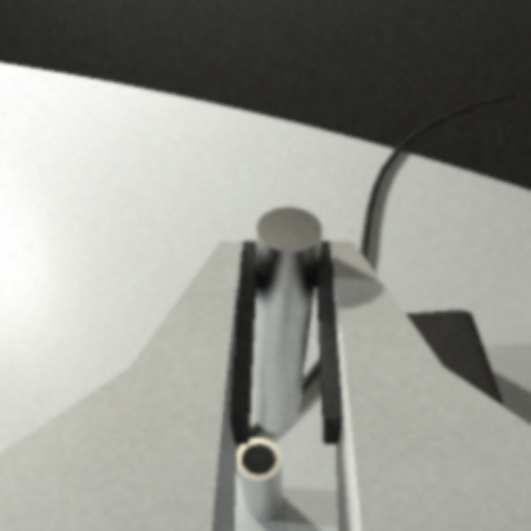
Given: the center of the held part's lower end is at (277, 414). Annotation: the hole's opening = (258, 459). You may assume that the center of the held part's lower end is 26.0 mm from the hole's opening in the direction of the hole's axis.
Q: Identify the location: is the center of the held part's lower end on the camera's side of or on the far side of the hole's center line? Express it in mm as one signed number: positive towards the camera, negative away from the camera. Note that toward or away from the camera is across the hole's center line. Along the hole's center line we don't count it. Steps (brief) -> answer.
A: Leading end at (277, 414), hole at (258, 459)
Gap along the axis ≈ 26.0 mm
Pushed straight in, it lands at (278, 464)
Its miss has a component of 6.8 px towards the camera
Scale that way ≈ 3.78 px/mm
Offset = 6.8 / 3.78 = 1.8 mm
Answer: 1.8
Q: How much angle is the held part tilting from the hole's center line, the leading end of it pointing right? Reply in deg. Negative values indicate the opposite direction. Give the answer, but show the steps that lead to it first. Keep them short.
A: Leading end at (277, 414)
30 mm back along its center line: (283, 322)
If it were straight, that would be at (275, 321)
The difference has a component of 7.9 px right
At about 6.58 px/mm, that's 7.9 / 6.58 = 1.2 mm
Its top leans asin(1.2 / 30) = 2° that way, so its leading end points left
Answer: -2
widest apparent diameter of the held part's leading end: 42 px
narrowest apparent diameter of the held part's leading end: 37 px
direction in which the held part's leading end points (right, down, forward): [-0.04, 0.70, 0.71]
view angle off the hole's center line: 23°
